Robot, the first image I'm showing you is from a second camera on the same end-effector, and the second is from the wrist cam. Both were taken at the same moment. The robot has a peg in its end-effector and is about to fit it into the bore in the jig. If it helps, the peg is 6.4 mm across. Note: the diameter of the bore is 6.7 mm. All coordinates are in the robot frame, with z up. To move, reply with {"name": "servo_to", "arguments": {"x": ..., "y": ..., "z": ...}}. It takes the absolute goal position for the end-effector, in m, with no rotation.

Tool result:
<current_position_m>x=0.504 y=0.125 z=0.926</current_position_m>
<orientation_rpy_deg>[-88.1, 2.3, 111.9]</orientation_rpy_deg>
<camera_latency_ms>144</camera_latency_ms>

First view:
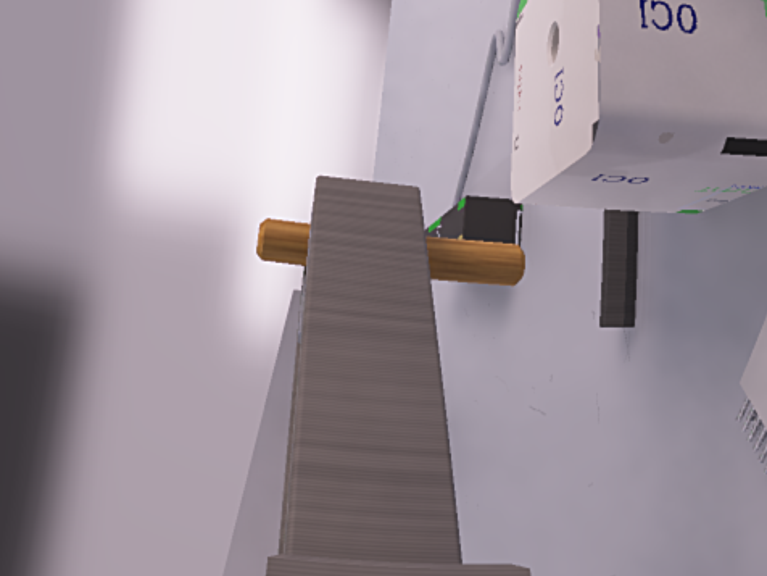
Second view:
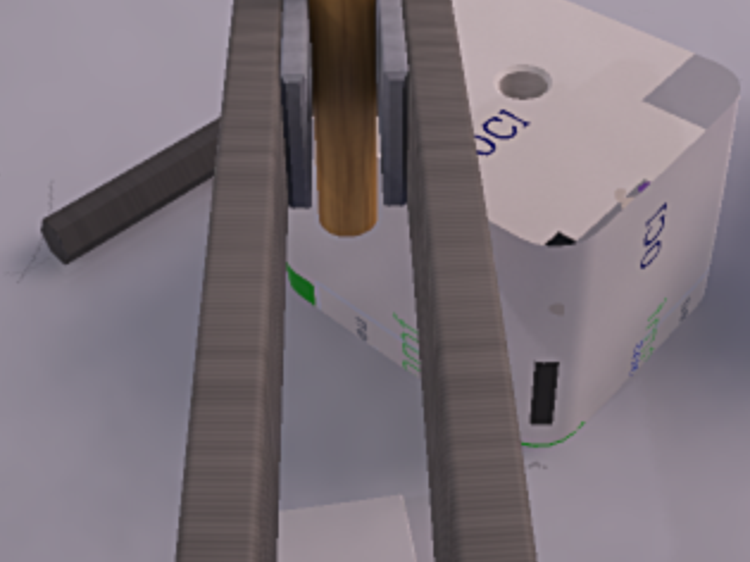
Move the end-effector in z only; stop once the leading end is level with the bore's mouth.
{"name": "servo_to", "arguments": {"x": 0.504, "y": 0.125, "z": 0.920}}
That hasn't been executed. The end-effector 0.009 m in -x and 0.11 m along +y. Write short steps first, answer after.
Now at x=0.504 y=0.125 z=0.926
Move by x=-0.009 y=0.110 z=0.000
x: 0.504 - 0.009 = 0.495
y: 0.125 + 0.110 = 0.235
z: 0.926 + 0.000 = 0.926
Answer: {"name": "servo_to", "arguments": {"x": 0.495, "y": 0.235, "z": 0.926}}
